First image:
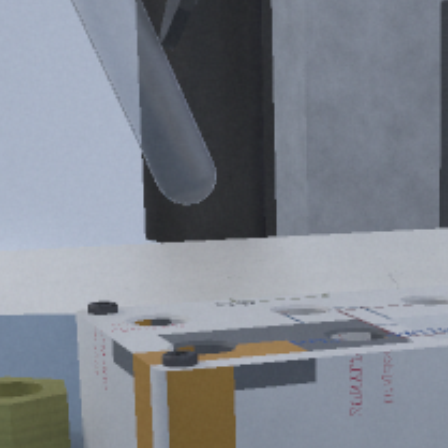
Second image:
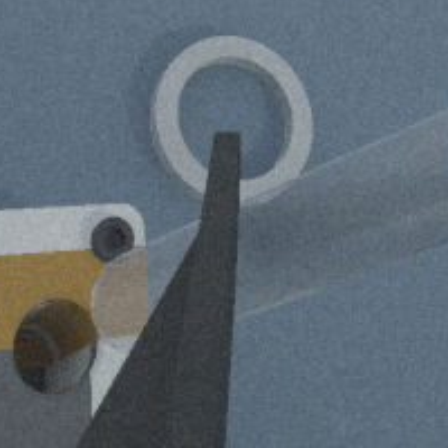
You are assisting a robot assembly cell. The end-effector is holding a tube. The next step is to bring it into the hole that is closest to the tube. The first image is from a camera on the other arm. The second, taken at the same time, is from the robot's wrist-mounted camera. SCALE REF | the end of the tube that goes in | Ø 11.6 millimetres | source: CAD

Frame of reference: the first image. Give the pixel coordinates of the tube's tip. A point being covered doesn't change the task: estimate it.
(197, 200)

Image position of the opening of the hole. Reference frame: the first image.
(203, 347)

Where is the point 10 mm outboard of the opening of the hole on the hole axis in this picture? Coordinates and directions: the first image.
(202, 297)

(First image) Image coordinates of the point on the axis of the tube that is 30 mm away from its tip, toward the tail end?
(131, 55)

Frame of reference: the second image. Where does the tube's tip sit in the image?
(109, 313)

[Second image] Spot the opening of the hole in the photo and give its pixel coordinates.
(57, 344)

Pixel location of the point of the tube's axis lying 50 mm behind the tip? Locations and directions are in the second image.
(414, 189)

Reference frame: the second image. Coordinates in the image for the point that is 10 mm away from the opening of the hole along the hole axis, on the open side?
(73, 334)

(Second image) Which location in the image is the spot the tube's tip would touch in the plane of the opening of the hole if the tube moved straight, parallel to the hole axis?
(58, 345)

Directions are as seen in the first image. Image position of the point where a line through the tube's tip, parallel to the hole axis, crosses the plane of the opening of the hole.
(203, 347)

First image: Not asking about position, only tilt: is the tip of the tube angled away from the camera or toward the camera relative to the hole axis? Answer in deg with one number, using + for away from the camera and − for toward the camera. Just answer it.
11

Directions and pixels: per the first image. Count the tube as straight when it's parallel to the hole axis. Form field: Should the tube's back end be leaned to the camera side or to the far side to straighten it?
The back end should be leaned 11° to the far side.

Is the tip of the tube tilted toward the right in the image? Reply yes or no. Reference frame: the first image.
yes

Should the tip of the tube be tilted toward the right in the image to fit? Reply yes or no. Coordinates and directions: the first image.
no
